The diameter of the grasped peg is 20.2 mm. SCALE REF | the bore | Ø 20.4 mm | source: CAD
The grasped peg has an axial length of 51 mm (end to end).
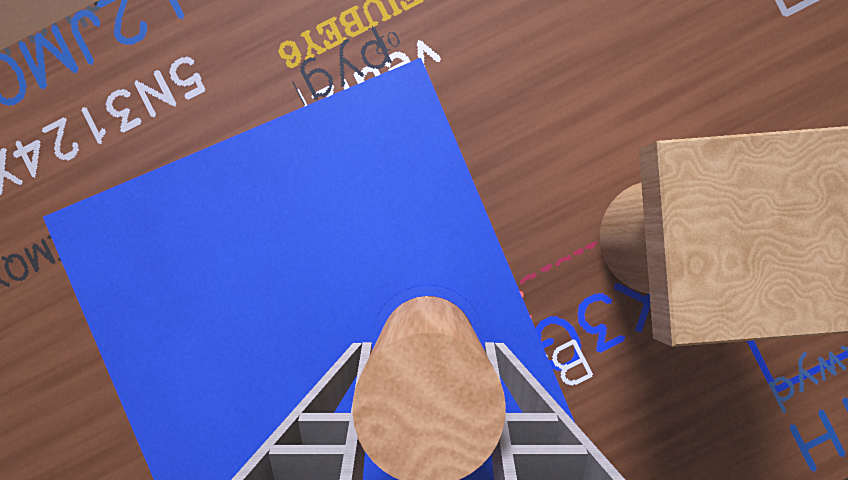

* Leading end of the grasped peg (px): (427,342)
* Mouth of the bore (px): (428,343)
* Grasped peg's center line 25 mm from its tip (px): (428,367)
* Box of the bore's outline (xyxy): [380, 296, 475, 390]
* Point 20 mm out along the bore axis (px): (427,361)
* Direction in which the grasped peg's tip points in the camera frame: [0.00, 0.00, 1.00]
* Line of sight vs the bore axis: 10 degrees
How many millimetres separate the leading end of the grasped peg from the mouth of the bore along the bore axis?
Unclear when looking along the axis: roughly 0 to 12 mm. A side view would settle it.
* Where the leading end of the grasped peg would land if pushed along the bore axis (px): (427,342)
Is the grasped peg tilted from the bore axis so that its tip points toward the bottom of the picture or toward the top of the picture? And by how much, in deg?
0 degrees
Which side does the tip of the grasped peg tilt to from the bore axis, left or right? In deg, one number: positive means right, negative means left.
0
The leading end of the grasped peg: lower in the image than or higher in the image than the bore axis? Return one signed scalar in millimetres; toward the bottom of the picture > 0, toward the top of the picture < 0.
0
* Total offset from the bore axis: 0 mm
